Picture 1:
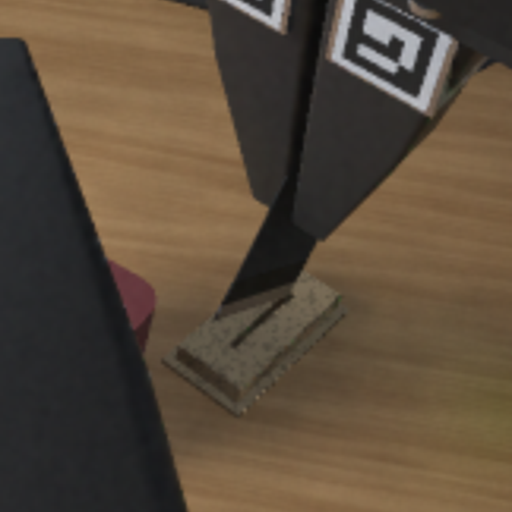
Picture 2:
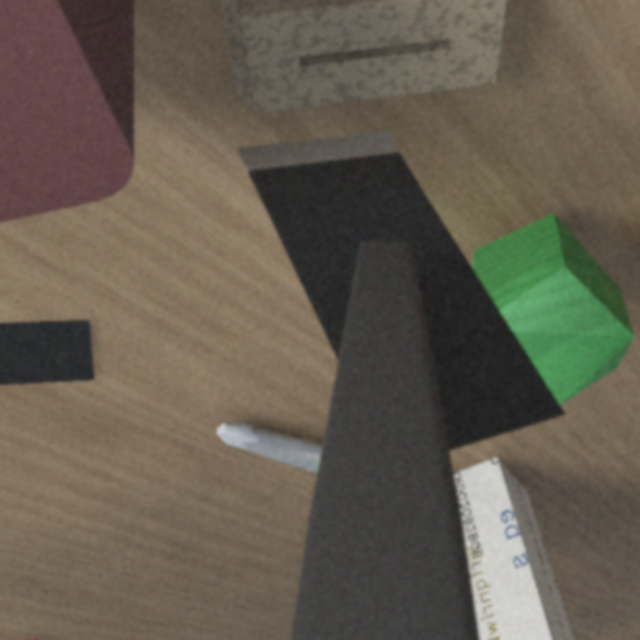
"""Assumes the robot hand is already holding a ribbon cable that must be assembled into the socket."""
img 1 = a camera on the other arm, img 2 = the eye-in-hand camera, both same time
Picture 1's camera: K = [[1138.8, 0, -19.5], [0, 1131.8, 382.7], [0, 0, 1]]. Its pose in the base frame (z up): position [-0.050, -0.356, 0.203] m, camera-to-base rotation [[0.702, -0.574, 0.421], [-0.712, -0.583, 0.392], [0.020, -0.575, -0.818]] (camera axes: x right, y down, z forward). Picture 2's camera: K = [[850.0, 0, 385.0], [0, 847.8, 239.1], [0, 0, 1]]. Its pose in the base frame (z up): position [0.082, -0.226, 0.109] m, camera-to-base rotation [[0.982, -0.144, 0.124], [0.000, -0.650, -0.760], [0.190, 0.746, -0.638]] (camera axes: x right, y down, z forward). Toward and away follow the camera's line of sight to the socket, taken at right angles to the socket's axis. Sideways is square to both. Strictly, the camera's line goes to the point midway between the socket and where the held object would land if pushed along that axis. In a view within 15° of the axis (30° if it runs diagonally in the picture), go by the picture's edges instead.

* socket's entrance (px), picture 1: (262, 319)
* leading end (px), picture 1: (251, 307)
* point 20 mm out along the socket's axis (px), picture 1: (285, 255)
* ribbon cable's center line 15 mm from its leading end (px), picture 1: (282, 249)
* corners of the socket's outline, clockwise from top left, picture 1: (228, 344), (289, 290), (295, 294), (235, 349)
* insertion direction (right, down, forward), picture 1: [-0.02, 0.58, 0.82]
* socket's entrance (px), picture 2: (377, 54)
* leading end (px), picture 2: (314, 141)
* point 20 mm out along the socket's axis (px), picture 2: (408, 155)
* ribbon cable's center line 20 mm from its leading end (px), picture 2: (380, 258)
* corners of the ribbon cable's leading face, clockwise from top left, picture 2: (240, 147), (384, 131), (383, 135), (240, 151)
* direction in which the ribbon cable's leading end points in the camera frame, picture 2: [-0.41, -0.72, 0.56]
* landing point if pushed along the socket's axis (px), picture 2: (300, 70)
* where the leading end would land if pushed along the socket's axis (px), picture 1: (236, 350)
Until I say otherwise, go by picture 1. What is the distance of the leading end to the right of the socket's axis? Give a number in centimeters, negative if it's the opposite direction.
-0.28
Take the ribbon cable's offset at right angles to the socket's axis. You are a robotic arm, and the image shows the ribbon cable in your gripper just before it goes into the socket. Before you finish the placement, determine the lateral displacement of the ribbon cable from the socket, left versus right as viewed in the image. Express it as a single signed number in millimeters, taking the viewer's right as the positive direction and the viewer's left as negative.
-2.8 mm
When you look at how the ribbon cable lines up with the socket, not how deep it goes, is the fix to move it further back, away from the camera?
Yes
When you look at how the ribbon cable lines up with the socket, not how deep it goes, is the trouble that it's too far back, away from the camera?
No
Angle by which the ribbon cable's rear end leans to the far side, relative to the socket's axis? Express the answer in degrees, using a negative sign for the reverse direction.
12
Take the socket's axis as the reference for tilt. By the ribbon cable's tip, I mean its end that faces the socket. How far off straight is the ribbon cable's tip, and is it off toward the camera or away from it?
12°, toward the camera
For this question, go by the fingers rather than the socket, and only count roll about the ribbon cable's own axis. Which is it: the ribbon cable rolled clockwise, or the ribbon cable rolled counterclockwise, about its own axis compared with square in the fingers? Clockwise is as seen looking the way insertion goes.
clockwise
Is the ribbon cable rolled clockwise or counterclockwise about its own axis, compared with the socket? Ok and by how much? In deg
14° clockwise
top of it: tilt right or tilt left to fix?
left
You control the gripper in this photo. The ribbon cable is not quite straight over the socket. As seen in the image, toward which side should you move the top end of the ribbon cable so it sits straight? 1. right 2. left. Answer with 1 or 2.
2
